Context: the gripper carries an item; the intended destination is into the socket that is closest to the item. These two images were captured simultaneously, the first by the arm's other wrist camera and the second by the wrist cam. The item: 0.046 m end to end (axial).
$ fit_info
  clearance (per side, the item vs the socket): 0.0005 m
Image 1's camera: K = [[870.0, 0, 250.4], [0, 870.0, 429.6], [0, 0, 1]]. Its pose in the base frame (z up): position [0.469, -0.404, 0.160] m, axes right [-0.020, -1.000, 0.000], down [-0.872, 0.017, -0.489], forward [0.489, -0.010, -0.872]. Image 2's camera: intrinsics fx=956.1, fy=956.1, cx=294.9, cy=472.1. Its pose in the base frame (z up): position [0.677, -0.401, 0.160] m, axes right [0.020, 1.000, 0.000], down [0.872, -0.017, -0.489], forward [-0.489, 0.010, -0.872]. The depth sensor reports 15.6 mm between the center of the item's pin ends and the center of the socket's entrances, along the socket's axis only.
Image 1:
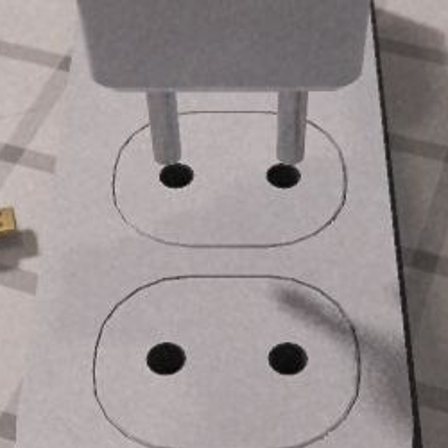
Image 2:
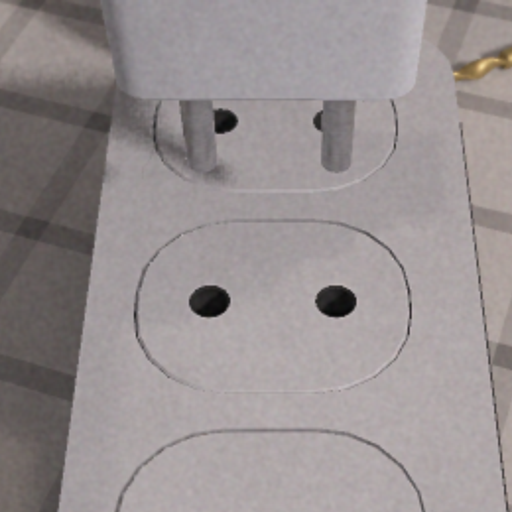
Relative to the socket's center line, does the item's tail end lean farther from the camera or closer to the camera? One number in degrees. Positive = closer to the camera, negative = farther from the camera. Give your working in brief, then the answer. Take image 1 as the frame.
If it were straight, the item would be seen about 47° from end-on
It's seen about 49° from end-on
Its tail end leans 49 - 47 = 2° farther from the camera, so its bottom points closer to the camera
Final answer: -2
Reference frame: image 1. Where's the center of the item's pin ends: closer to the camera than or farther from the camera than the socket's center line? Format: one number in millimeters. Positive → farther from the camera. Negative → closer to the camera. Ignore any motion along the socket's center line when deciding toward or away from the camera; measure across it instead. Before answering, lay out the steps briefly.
Image 1: bottom at (229, 158), socket at (230, 175)
Image 2: bottom at (269, 163), socket at (272, 301)
Let g be the gap along the axis, d the offset away from image 1's camera, and s the offset to the right in image 1
s ≈ -0.1 mm
In image 1 it looks 2.6 mm out along the axis: 0.71 g + 0.7 d = 2.6
In image 2 it looks 19.3 mm out along the axis: 0.64 g - 0.77 d = 19.3
Solving: g = 15.6 mm, d = -12.1 mm
Final answer: -12.1
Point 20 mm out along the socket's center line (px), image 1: (227, 81)
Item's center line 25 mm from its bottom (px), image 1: (224, 6)
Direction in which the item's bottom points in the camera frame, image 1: [0.00, 0.53, 0.85]
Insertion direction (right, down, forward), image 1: [0.00, 0.49, 0.87]
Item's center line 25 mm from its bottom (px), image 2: (265, 9)
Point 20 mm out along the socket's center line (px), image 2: (269, 203)
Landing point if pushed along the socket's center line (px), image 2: (271, 240)
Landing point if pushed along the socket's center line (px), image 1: (231, 227)
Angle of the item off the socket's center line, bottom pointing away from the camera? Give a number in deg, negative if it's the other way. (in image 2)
3
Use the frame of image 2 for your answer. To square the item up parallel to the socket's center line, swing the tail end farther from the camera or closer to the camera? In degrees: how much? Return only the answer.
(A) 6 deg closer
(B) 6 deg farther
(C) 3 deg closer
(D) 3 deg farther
D
